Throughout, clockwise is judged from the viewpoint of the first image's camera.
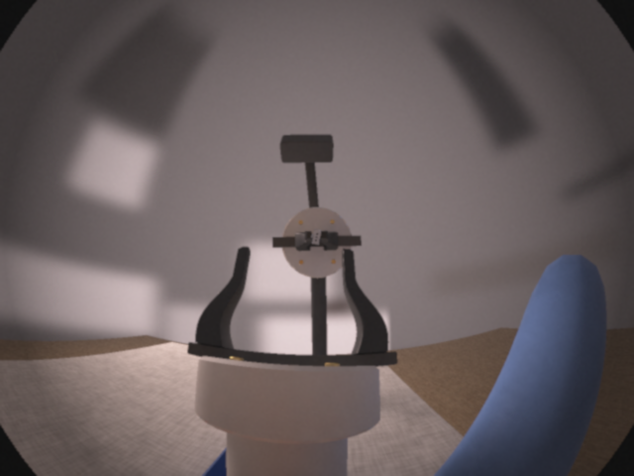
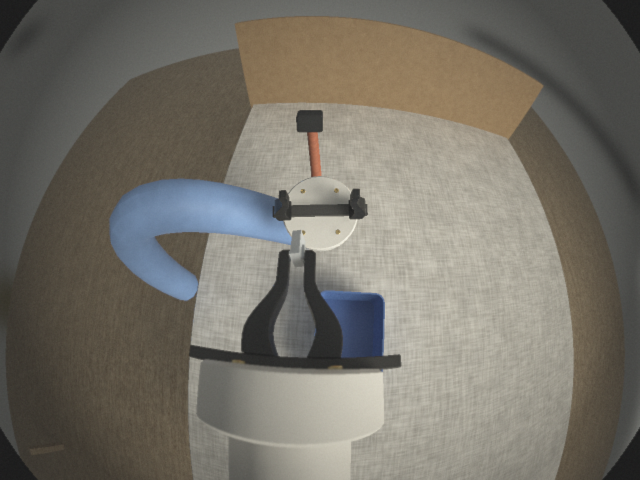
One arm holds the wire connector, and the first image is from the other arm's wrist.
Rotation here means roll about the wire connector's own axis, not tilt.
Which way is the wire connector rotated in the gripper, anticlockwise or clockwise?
Clockwise
